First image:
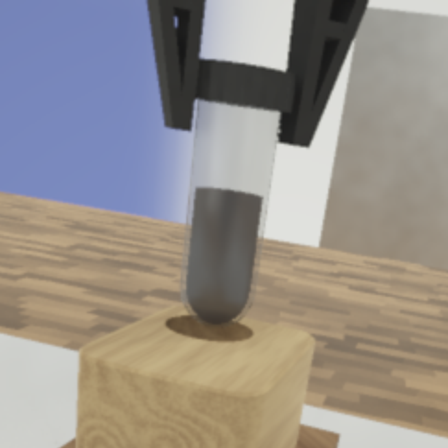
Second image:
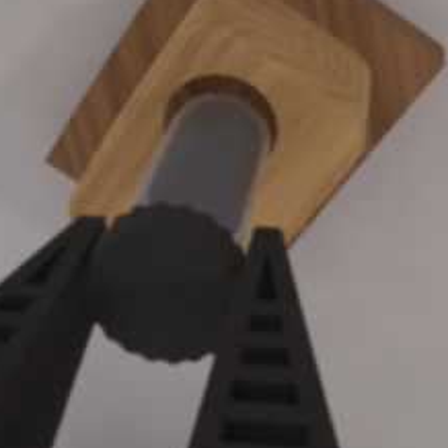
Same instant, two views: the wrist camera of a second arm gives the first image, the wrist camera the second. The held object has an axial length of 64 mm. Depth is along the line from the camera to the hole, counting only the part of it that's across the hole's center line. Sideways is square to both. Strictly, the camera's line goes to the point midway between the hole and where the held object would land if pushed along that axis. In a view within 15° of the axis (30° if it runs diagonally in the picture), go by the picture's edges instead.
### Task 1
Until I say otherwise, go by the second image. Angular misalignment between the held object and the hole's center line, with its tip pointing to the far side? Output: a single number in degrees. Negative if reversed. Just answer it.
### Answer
0
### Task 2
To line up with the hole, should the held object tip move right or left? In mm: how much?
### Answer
left, 0.9 mm
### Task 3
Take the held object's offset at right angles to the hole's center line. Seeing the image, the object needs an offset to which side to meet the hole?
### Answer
The left
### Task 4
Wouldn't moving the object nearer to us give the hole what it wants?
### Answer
No
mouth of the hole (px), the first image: [209, 327]
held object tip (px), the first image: [213, 325]
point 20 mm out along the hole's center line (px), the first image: [217, 255]
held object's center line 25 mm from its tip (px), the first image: [224, 234]
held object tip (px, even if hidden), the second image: [226, 122]
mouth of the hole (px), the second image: [220, 127]
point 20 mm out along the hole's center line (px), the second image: [202, 173]
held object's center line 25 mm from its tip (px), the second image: [205, 179]
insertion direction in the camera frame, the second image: [0.00, -0.52, 0.86]
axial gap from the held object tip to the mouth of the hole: 0.3 mm
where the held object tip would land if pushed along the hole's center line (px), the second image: [226, 121]
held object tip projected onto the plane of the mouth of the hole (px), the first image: [213, 326]
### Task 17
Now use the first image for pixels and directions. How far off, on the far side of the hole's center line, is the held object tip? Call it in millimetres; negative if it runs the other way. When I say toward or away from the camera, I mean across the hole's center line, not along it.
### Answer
1.8
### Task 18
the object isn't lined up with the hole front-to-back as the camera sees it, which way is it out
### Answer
back, away from the camera
